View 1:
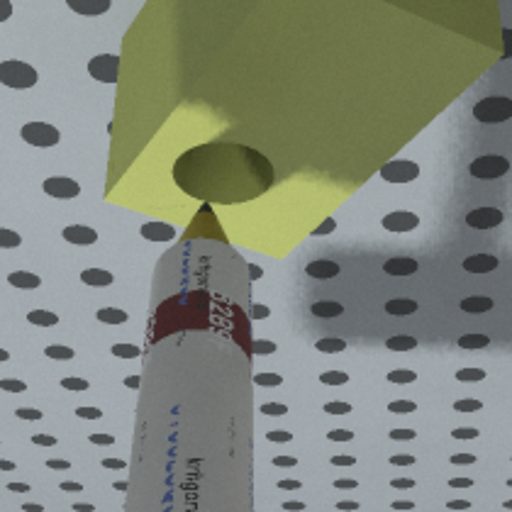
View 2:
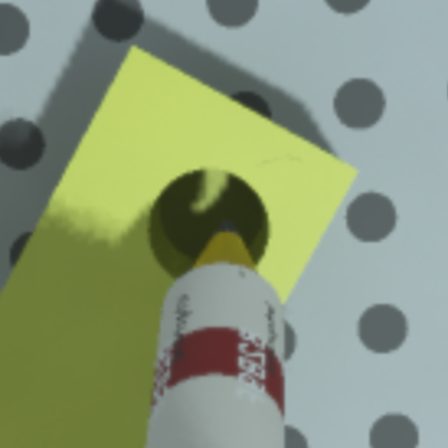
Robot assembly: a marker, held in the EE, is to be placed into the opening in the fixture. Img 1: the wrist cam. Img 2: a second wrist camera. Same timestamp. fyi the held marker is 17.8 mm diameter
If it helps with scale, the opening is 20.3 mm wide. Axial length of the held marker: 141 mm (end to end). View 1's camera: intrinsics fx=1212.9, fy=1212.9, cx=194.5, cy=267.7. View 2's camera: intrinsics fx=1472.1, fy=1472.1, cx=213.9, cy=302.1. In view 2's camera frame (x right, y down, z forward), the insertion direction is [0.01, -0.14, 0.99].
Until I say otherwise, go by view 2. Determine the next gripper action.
Tilt the marker's rear end 24° up in the image, pivoting on its leading end. Shift the marker 0.0032 m left and 0.0014 m down in the image. Then push it straight in.
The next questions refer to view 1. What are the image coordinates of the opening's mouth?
(223, 174)
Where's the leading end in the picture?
(205, 206)
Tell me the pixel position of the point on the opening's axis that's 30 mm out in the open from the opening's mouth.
(217, 303)
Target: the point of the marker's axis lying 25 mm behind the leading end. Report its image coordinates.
(202, 275)
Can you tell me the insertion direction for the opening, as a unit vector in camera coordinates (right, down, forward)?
[0.05, -0.84, 0.54]
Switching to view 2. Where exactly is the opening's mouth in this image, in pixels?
(208, 229)
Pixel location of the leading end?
(227, 224)
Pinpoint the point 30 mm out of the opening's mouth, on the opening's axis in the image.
(205, 248)
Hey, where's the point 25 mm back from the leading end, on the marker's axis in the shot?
(223, 308)
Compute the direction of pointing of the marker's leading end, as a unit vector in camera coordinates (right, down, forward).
[0.03, -0.54, 0.84]
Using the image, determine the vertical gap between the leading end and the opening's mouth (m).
0.0069
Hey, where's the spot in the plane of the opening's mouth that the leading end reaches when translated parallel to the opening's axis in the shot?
(227, 221)
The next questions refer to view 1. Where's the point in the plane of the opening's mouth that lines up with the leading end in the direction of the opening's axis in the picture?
(207, 178)
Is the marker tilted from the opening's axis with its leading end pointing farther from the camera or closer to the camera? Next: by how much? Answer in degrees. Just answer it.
25° farther
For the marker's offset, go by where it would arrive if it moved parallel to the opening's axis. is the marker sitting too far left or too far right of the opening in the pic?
too far left
